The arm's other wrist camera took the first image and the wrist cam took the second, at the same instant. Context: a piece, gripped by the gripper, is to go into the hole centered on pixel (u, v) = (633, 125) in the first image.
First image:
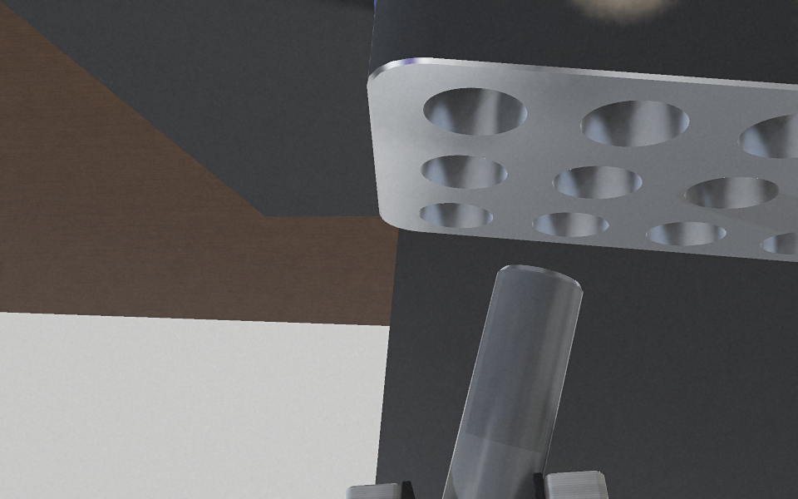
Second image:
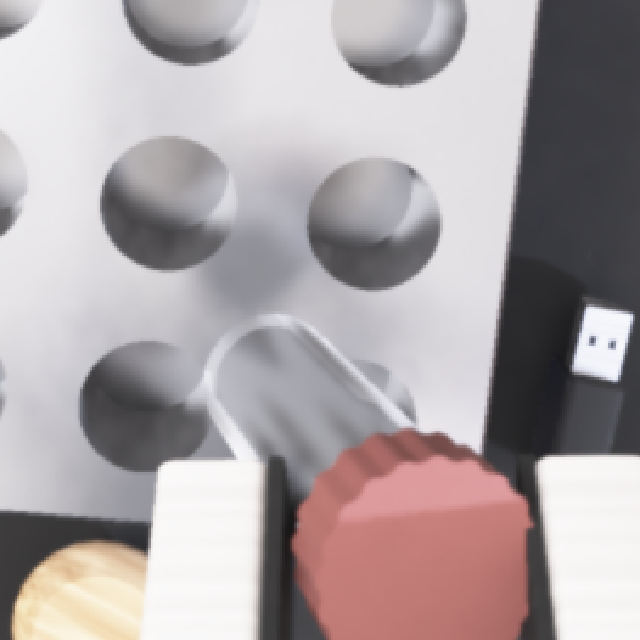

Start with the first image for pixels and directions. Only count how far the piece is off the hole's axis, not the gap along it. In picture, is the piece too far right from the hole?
No

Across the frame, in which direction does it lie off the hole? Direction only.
left

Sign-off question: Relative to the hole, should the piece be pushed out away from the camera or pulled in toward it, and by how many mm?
In toward the camera, 10.1 mm

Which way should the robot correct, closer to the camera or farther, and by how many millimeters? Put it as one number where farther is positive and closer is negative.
-10.1 mm

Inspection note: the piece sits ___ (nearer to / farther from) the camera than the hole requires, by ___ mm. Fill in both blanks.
Farther from, 10.1 mm

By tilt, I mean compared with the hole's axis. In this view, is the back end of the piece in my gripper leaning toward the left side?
Yes
